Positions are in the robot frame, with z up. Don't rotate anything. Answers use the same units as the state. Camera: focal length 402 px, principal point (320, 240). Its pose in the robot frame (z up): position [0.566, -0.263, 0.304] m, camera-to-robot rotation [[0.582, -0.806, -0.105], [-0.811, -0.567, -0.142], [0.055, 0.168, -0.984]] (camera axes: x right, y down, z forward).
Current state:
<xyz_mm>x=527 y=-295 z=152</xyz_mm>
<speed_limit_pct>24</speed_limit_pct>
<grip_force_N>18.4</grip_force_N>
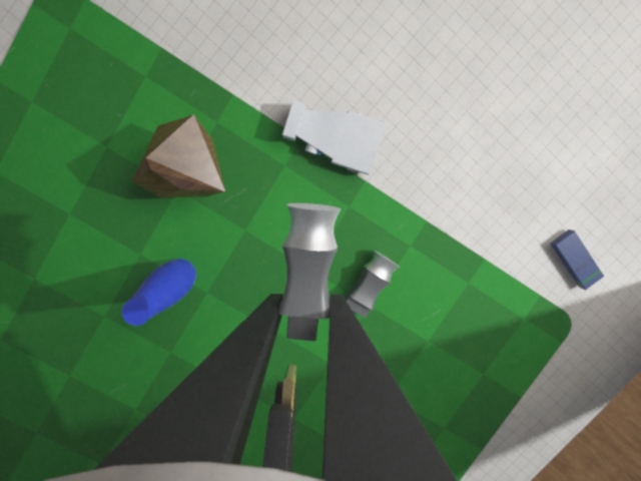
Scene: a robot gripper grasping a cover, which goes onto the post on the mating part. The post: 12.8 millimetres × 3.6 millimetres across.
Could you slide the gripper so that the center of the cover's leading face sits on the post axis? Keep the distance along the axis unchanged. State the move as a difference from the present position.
x=-2 y=3 z=-1
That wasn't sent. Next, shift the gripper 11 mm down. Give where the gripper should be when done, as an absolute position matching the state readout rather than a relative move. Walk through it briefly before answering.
Now at x=527 y=-295 z=152
Move by x=0 y=0 z=-11
x: 527 + 0 = 527
y: -295 + 0 = -295
z: 152 - 11 = 141
=> x=527 y=-295 z=141
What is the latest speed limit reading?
24%
